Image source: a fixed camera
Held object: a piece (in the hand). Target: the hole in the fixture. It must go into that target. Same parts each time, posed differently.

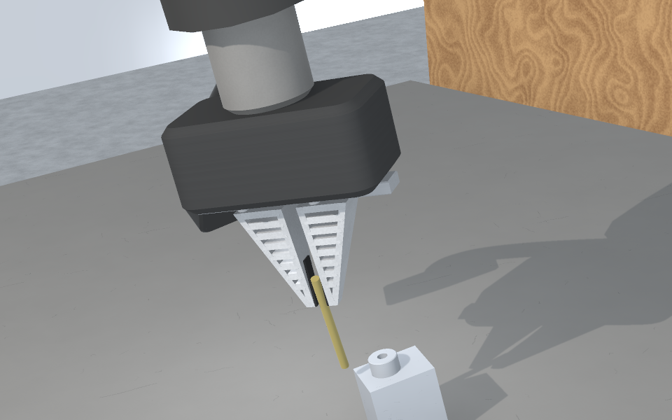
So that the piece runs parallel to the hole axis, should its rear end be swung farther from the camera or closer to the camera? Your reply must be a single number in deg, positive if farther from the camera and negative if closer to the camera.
18

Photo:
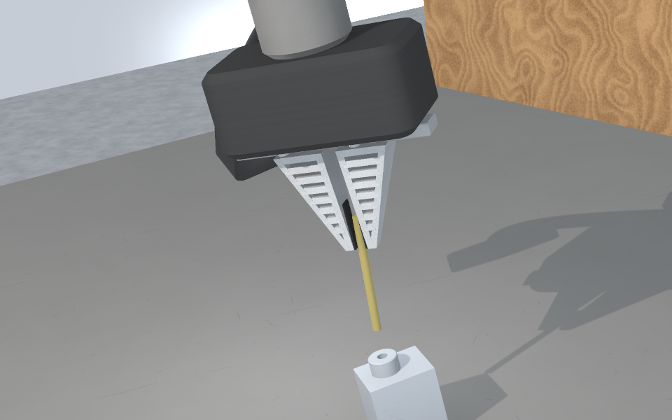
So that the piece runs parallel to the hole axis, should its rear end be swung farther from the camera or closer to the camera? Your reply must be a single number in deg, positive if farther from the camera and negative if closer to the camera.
-1
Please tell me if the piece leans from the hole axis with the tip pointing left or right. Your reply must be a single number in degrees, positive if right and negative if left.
-4

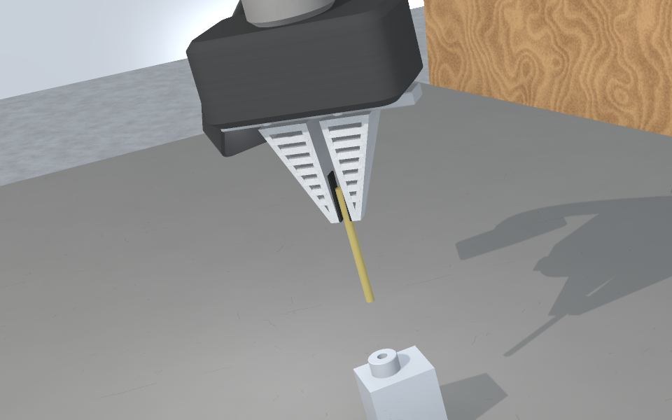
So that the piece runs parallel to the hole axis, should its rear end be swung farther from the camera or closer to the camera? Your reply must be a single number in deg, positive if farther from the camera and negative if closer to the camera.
0
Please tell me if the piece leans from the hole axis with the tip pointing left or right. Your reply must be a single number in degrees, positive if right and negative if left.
0
